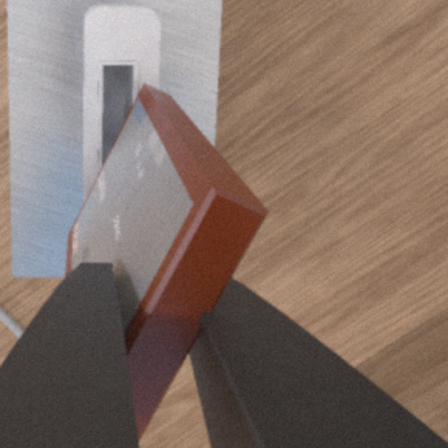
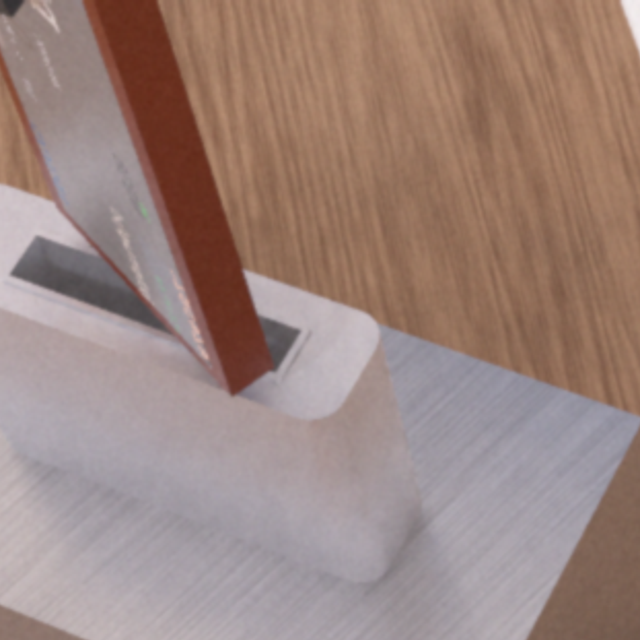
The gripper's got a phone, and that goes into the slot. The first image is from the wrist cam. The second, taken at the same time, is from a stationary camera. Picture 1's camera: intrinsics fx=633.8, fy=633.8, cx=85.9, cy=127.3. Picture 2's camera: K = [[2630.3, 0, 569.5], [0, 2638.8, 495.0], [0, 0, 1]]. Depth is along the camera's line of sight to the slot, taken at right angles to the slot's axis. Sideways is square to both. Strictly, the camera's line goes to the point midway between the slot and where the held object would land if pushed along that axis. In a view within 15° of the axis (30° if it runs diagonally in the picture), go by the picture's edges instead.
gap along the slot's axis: 6.5 mm

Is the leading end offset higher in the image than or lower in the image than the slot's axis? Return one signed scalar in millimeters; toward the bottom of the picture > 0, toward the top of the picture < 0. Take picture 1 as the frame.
3.9

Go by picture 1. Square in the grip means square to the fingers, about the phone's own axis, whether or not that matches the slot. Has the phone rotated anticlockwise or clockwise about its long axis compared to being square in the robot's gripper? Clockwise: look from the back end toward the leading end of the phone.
clockwise

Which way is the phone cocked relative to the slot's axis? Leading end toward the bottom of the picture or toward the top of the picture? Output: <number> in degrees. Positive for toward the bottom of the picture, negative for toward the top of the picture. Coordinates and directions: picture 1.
0.0
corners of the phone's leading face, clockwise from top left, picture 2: [63, 210], [97, 187], [269, 370], [233, 395]
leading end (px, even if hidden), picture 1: [117, 165]
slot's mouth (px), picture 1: [116, 150]

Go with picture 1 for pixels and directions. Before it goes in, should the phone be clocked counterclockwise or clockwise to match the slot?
counterclockwise

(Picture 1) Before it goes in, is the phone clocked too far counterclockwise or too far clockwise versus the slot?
clockwise
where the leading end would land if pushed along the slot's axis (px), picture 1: [116, 161]

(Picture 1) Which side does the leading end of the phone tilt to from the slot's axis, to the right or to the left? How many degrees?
0.0°
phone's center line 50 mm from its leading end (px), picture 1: [127, 215]
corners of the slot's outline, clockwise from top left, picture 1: [102, 64], [133, 65], [130, 231], [100, 231]
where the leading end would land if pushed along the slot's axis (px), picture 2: [171, 308]
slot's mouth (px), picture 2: [153, 302]
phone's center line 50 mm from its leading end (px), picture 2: [102, 121]
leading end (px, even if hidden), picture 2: [163, 288]
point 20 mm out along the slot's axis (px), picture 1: [119, 165]
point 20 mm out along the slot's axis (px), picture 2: [130, 240]
